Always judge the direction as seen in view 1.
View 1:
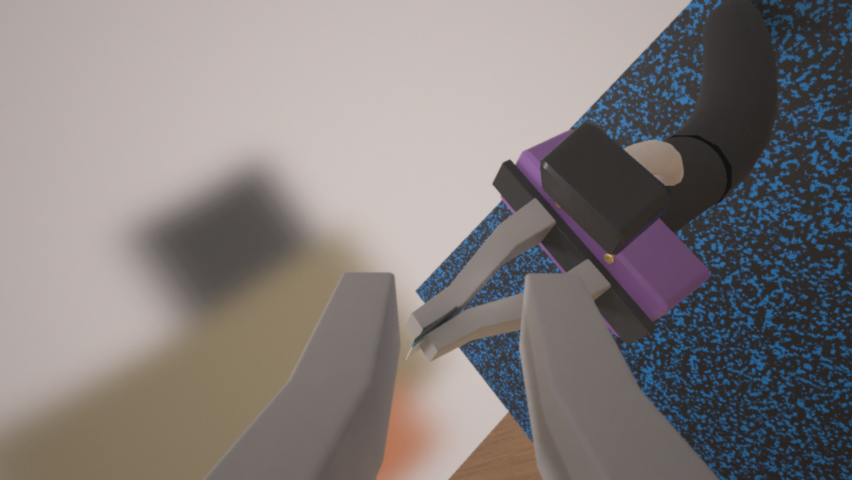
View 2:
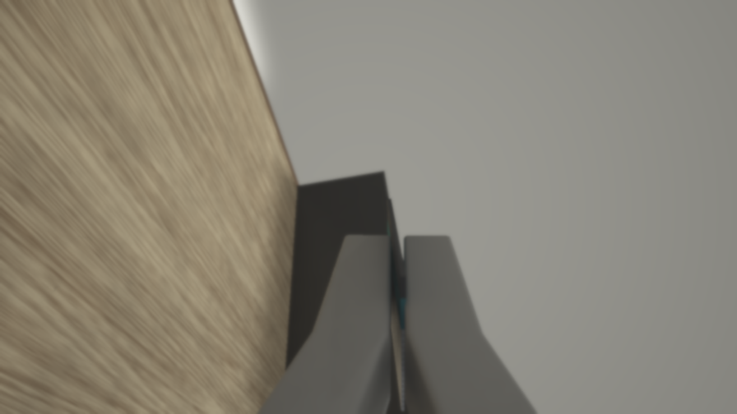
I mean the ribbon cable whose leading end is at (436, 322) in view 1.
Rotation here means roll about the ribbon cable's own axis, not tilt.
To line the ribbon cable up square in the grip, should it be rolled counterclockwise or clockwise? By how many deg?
6° clockwise
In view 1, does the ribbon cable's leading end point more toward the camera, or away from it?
toward
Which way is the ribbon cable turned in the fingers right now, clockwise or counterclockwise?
counterclockwise
